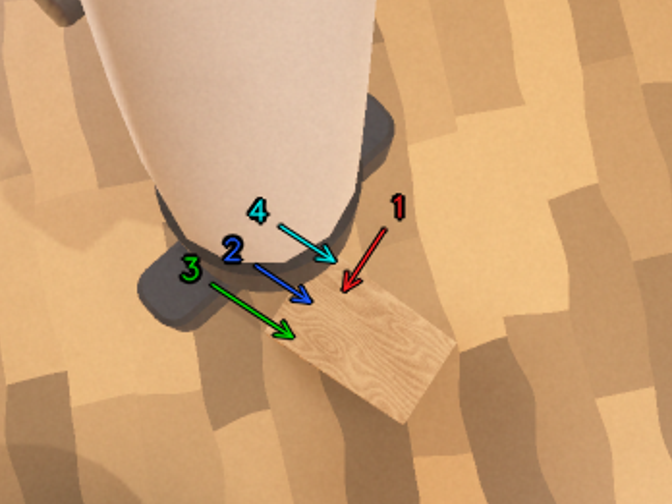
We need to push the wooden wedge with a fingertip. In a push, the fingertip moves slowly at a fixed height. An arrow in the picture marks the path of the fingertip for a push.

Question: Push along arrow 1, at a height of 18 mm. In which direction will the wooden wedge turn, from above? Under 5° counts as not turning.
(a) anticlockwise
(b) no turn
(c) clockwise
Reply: a
